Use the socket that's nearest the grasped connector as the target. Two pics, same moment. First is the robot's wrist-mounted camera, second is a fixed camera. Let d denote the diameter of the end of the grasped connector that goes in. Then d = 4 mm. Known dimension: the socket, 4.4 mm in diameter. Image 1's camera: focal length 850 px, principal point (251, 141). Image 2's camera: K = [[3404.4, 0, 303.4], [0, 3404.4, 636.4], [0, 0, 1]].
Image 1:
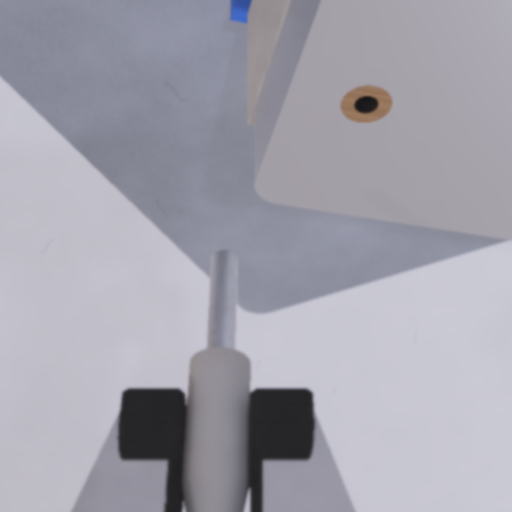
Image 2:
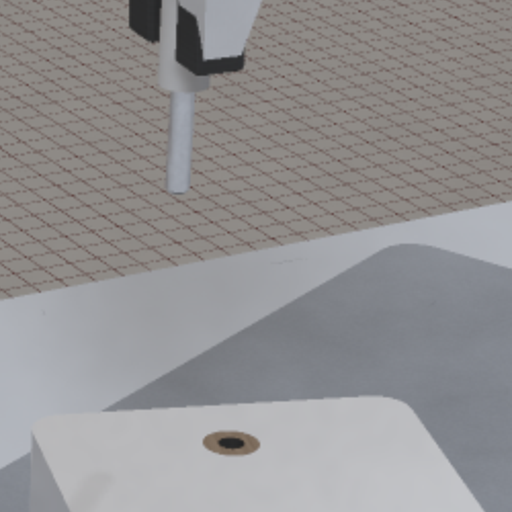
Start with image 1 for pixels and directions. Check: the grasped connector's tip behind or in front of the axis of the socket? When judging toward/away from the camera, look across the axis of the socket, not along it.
In front
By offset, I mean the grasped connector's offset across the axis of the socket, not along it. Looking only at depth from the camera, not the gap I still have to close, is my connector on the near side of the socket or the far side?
It's on the near side.
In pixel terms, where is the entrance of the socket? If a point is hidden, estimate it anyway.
(366, 104)
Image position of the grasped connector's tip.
(224, 255)
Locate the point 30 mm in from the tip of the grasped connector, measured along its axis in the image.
(217, 449)
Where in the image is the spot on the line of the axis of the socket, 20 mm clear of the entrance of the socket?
(377, 190)
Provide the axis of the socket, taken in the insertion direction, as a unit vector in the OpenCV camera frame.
[0.00, -0.72, 0.69]
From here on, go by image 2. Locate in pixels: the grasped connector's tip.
(177, 191)
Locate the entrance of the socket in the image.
(231, 443)
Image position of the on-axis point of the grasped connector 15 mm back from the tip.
(182, 102)
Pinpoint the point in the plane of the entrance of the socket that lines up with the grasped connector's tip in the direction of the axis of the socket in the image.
(167, 383)
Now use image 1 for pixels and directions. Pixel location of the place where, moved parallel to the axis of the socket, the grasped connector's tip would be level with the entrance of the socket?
(229, 100)
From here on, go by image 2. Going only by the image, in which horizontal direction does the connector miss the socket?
Leftward
